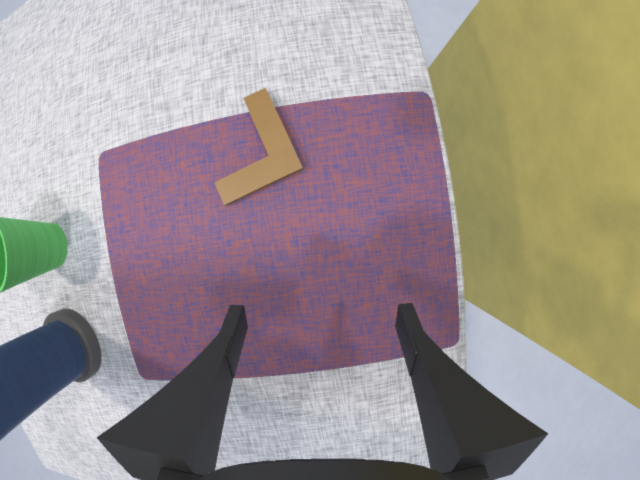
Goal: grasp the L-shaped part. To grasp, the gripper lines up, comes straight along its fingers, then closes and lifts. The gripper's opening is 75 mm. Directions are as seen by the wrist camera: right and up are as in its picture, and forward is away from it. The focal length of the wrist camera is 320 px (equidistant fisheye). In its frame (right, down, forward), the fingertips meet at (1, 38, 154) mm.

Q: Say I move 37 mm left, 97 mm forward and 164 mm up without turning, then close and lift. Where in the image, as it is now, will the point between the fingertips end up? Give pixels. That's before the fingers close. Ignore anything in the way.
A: (277, 92)

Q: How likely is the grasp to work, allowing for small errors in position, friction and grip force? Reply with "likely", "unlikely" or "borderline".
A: unlikely
